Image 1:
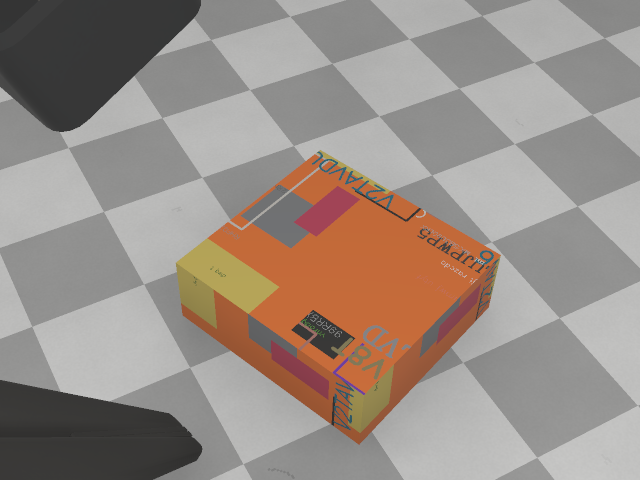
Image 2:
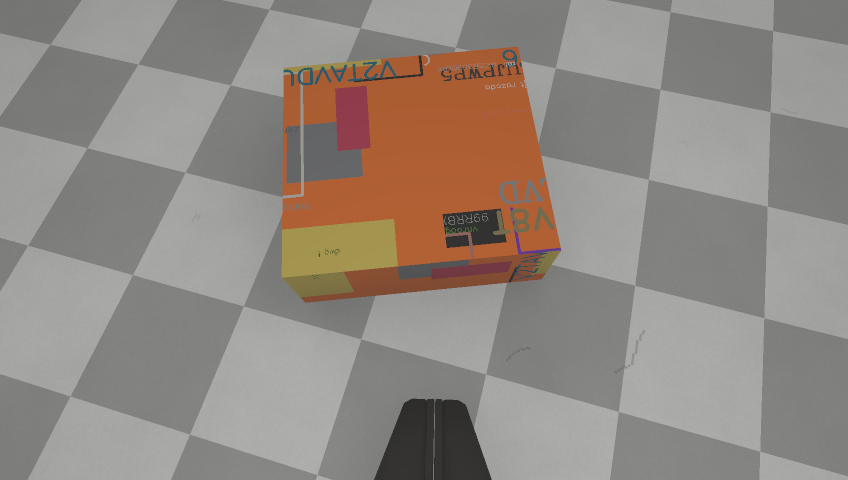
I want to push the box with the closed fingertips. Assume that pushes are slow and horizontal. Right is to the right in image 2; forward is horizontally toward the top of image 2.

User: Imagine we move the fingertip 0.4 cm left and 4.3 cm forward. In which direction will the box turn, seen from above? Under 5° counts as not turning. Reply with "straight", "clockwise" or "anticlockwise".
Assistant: straight
